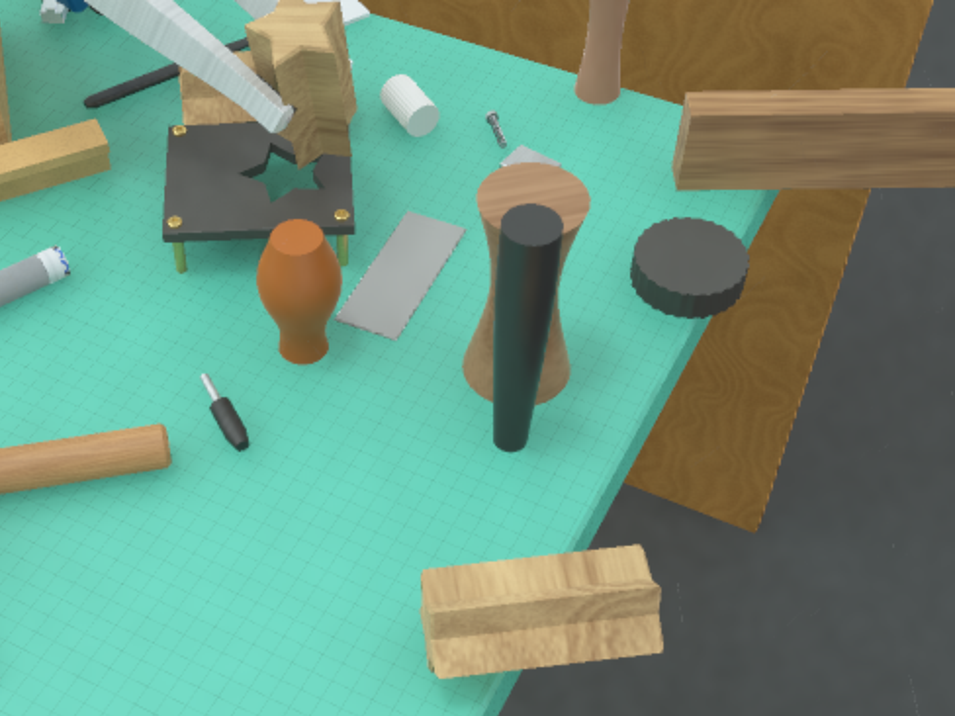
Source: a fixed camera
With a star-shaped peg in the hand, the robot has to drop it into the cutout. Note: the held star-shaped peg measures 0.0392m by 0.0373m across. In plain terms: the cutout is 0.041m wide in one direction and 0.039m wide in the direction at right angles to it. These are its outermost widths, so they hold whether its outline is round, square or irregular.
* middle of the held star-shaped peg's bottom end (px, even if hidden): (317, 133)
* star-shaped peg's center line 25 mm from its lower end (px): (311, 101)
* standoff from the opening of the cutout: 11.6 mm
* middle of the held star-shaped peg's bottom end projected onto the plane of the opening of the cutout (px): (318, 153)

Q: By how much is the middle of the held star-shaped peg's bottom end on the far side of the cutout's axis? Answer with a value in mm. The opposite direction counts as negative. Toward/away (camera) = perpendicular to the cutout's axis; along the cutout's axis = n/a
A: 10.9

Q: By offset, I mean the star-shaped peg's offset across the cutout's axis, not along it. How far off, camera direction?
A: 10.9 mm too far from the camera.

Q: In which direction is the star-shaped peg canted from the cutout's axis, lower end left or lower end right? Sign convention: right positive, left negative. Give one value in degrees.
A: 5

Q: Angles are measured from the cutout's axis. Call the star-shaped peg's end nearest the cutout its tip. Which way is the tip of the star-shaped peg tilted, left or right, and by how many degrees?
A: Right, 5 degrees

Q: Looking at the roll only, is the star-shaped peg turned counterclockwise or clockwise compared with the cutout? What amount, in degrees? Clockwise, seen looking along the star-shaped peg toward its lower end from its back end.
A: 9° clockwise

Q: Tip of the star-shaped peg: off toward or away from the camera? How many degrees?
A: Away, 19°

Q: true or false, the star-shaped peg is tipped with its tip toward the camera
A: false
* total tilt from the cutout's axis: 20°
